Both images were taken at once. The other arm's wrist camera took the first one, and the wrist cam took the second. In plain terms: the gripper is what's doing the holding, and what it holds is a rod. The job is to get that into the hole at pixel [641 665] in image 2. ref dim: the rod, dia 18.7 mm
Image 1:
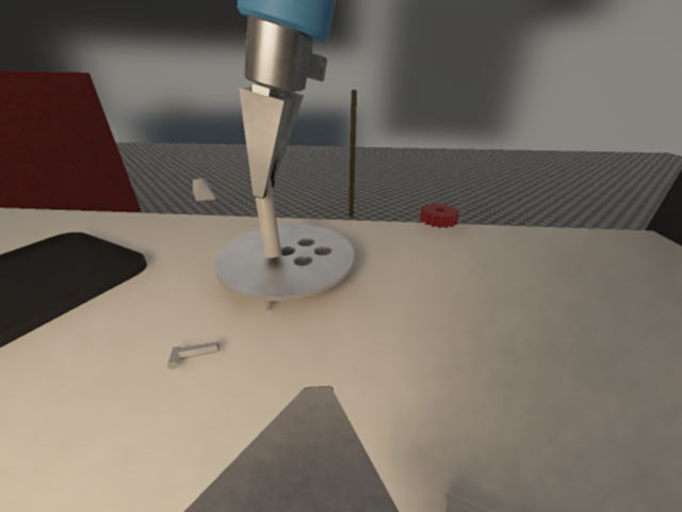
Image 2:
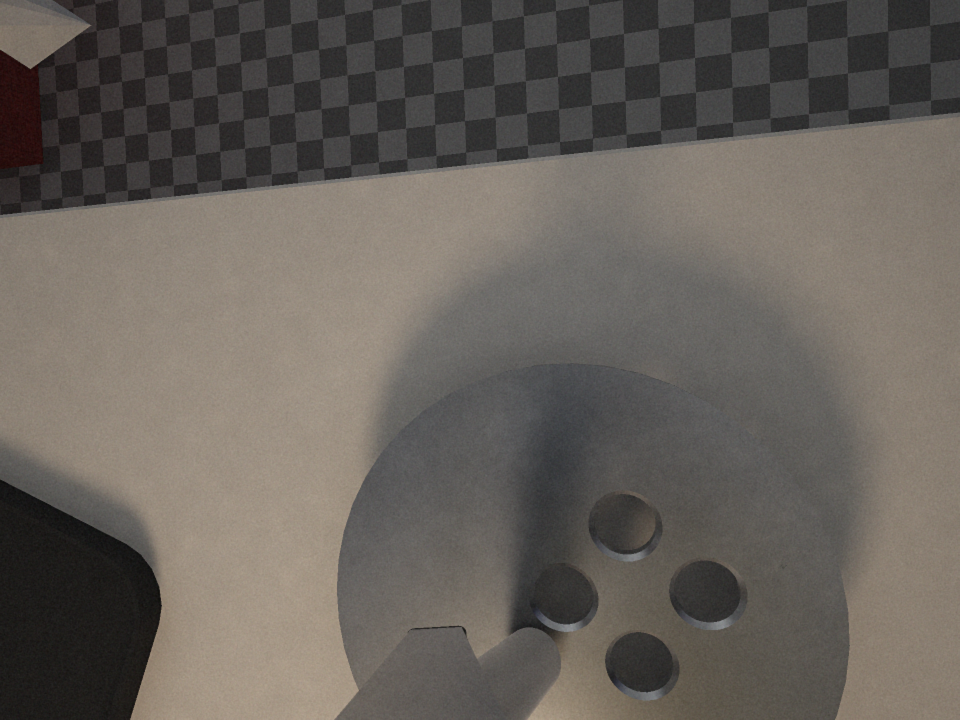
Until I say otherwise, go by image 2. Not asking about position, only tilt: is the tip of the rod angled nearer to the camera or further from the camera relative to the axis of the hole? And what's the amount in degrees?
Further, 16 degrees
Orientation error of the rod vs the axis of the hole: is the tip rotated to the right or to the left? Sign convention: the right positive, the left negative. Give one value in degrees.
8
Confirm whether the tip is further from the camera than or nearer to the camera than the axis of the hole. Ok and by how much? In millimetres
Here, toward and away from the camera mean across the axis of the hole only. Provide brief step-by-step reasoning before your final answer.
Image 2: tip at [531, 660], hole at [641, 665]
Image 1: tip at [273, 255], hole at [302, 260]
Let g be the gap along the axis, d the offset away from image 2's camera, and s the offset to the right in image 2
s ≈ -33.4 mm
In image 2 it looks -1.3 mm out along the axis: 0.5 g + 0.85 d + 0.14 s = -1.3
In image 1 it looks 8.2 mm out along the axis: 0.85 g - 0.51 d - 0.16 s = 8.2
Solving: g = 4.2 mm, d = 1.5 mm
So: Further, 1.5 mm
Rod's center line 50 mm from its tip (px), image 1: [266, 211]
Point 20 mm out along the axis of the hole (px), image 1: [301, 245]
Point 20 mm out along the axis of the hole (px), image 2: [646, 707]
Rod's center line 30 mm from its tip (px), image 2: [503, 687]
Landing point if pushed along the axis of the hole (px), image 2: [533, 652]
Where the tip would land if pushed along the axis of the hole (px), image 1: [273, 258]
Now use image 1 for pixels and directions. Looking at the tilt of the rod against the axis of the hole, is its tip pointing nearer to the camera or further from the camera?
Nearer
